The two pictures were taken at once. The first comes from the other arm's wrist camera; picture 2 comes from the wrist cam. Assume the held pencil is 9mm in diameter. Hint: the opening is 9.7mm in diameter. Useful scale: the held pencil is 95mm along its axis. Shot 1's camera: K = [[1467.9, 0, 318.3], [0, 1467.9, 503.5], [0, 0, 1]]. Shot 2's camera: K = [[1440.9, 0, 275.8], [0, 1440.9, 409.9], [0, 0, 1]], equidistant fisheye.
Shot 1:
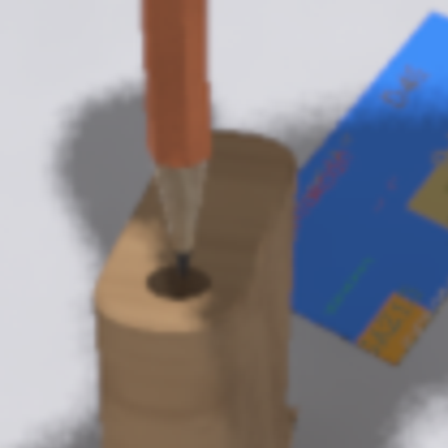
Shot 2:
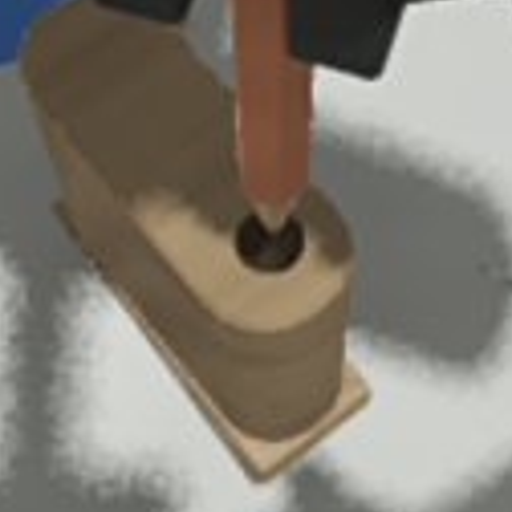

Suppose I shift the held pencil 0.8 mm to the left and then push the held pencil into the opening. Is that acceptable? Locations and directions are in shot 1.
Not yet. Tilt the held pencil's tail end 2 degrees away from the viewer, pivoting on its leading end. Then make that move, and push it straight in.
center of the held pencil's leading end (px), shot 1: [183, 276]
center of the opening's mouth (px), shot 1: [178, 282]
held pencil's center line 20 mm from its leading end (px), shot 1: [179, 153]
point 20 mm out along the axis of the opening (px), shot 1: [176, 158]
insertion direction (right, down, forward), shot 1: [-0.05, 0.76, 0.65]
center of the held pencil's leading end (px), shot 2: [273, 233]
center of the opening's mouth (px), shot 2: [269, 241]
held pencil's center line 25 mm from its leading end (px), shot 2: [273, 159]
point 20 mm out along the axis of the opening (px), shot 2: [265, 178]
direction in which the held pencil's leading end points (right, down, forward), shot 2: [0.00, 0.24, 0.97]
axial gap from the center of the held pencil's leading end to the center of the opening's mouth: 1.2 mm
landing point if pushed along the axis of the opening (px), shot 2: [273, 237]
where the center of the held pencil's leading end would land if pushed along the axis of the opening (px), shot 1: [183, 283]
